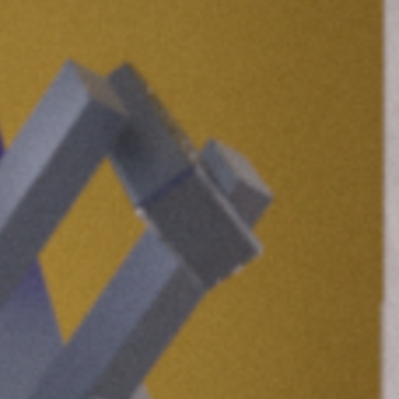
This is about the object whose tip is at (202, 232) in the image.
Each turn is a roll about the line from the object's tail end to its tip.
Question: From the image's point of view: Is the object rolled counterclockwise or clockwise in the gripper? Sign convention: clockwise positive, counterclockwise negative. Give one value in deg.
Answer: 21.2
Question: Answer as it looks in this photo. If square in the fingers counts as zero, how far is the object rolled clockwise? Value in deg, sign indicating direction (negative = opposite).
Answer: 21.2
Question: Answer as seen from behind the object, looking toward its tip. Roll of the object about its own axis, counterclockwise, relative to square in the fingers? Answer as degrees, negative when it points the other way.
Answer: 21.2
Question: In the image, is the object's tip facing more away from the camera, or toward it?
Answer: toward
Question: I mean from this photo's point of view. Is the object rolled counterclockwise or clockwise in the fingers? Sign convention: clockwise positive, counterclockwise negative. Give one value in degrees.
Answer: 21.2
